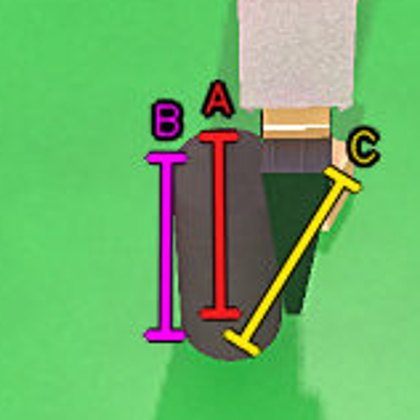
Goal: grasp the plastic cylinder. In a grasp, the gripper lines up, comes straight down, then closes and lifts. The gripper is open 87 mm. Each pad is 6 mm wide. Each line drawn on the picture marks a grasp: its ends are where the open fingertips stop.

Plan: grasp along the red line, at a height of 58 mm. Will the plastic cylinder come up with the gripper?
Yes
